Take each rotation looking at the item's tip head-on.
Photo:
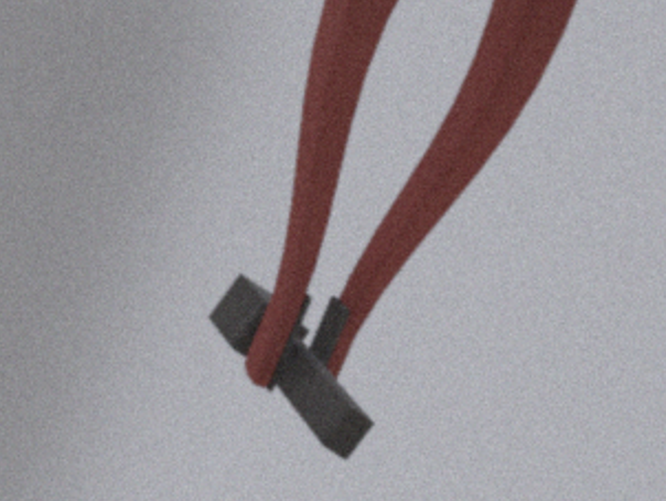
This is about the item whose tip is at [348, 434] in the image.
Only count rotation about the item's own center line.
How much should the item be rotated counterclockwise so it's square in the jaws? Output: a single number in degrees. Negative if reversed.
14.4
